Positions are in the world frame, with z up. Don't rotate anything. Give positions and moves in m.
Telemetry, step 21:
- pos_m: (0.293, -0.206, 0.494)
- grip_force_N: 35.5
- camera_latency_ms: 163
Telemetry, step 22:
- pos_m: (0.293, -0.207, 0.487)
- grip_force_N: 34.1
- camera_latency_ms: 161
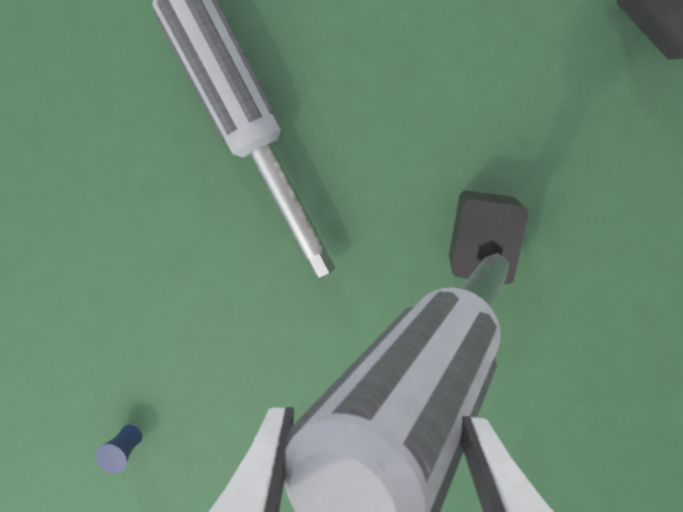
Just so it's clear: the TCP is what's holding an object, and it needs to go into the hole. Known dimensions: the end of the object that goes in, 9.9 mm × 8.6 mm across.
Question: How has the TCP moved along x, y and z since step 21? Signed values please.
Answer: (0.000, -0.001, -0.007)
